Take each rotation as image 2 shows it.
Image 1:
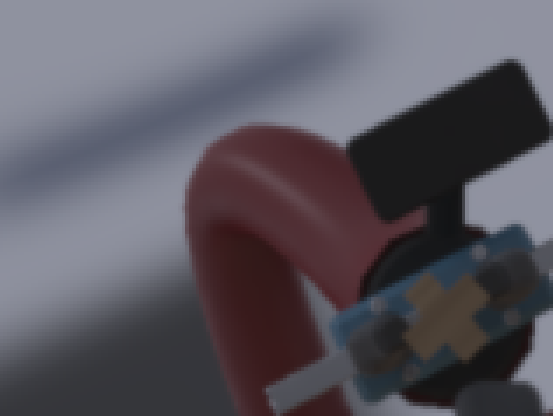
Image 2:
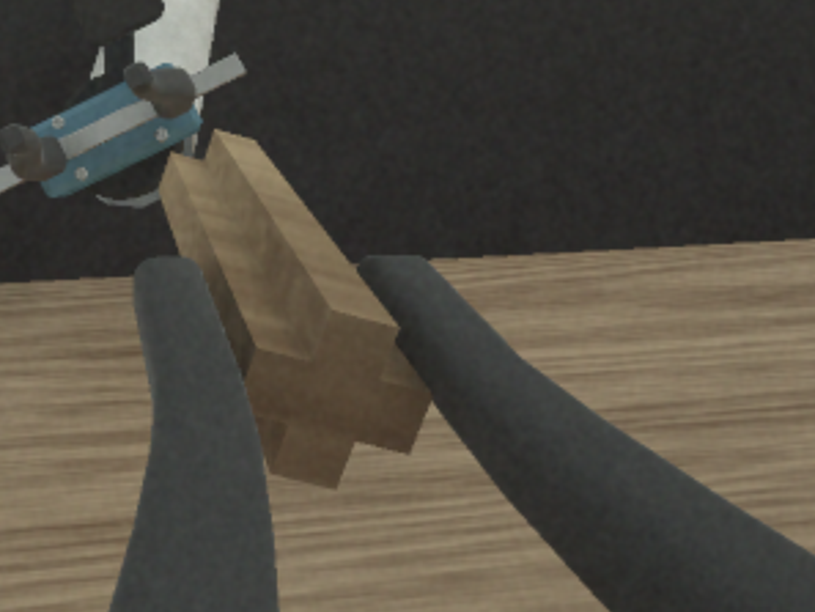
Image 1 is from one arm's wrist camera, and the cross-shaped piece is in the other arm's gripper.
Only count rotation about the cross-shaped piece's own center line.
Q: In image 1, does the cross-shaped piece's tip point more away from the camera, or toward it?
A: toward
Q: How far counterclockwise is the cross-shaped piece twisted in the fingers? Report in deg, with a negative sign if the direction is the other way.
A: -16
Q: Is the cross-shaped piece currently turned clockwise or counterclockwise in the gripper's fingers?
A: clockwise
